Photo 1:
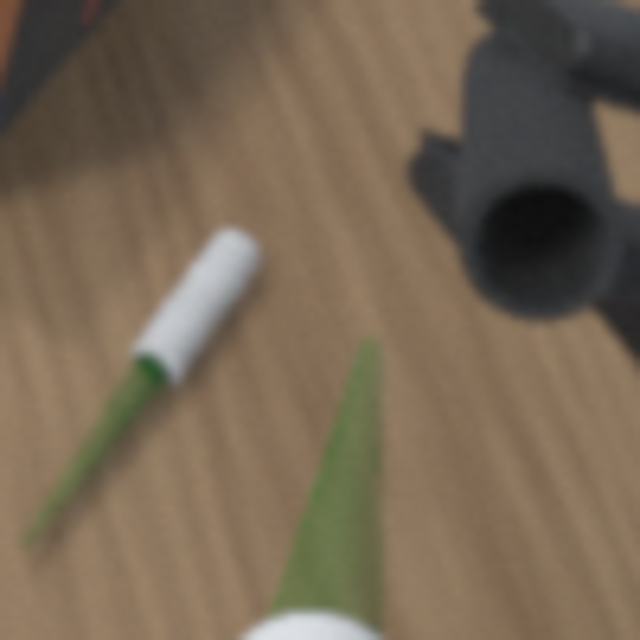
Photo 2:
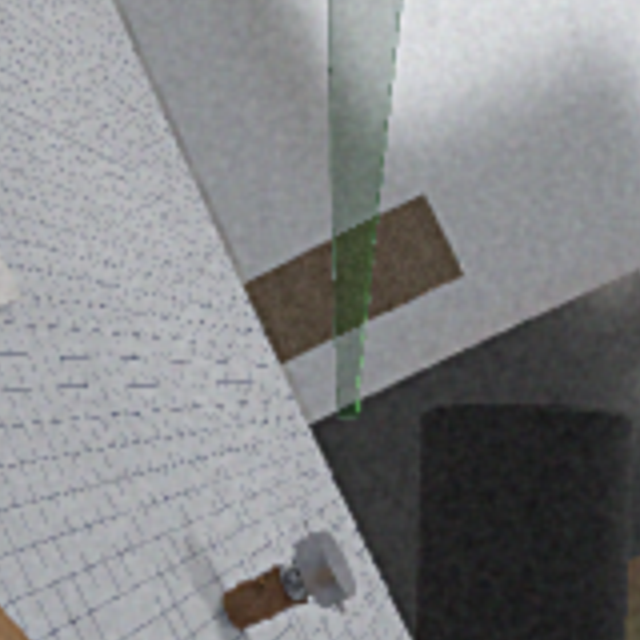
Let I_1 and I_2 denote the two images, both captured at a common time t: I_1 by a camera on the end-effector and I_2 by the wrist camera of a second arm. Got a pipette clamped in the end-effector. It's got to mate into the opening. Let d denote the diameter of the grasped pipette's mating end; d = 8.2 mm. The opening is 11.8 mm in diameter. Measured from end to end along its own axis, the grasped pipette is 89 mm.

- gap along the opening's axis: 0.2 mm
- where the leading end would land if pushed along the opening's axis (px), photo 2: [347, 420]
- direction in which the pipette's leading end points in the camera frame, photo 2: [-0.03, 1.00, 0.02]

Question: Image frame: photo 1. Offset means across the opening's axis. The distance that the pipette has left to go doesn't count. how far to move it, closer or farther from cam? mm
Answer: closer, 9.9 mm

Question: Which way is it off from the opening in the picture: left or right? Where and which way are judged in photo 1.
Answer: Left
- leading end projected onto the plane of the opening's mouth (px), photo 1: [371, 343]
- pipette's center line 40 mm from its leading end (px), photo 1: [331, 589]
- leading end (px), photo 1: [371, 343]
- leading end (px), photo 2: [347, 419]
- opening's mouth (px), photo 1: [541, 245]
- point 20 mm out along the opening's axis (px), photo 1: [550, 341]
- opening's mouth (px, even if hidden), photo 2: [526, 413]
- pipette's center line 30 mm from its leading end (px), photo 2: [361, 77]

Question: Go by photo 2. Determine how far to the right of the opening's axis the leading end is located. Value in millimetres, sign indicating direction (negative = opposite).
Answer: -13.5

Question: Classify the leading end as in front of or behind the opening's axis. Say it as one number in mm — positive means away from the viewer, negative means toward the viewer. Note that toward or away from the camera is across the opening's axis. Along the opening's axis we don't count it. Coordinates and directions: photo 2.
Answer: 11.5

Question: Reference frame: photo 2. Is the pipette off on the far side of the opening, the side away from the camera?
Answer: Yes

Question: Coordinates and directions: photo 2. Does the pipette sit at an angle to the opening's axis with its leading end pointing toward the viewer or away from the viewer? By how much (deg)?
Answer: 0 degrees

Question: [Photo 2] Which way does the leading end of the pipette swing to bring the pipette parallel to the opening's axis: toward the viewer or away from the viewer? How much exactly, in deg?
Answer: 0 degrees
